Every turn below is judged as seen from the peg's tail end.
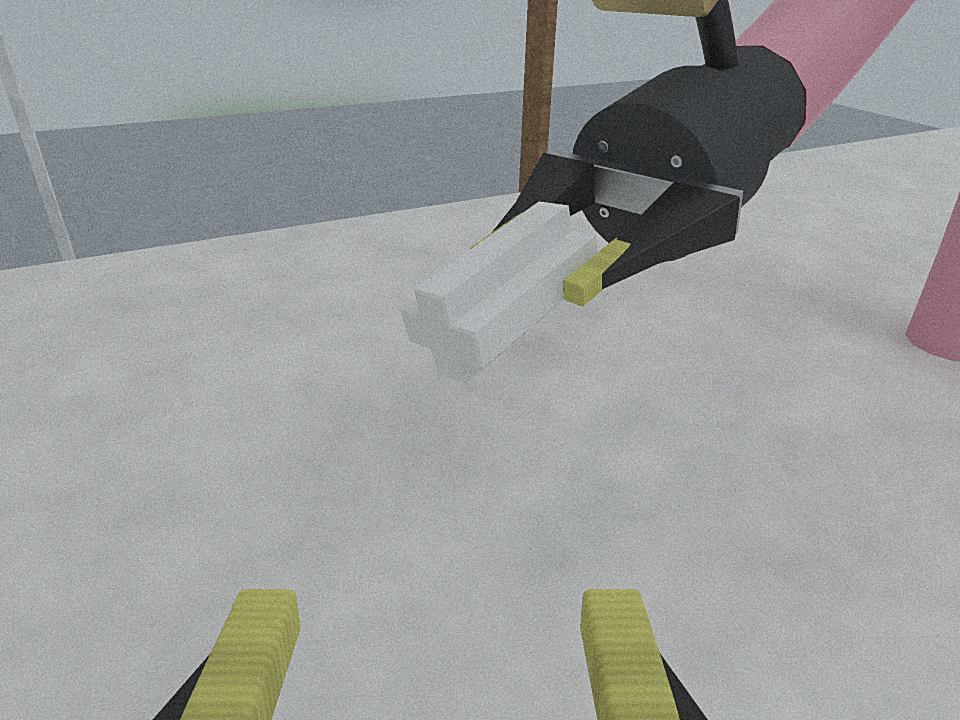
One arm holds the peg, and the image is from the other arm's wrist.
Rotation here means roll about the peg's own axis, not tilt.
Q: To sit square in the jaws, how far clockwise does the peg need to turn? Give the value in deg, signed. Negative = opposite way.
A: -6
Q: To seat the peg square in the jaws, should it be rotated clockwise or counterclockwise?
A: counterclockwise
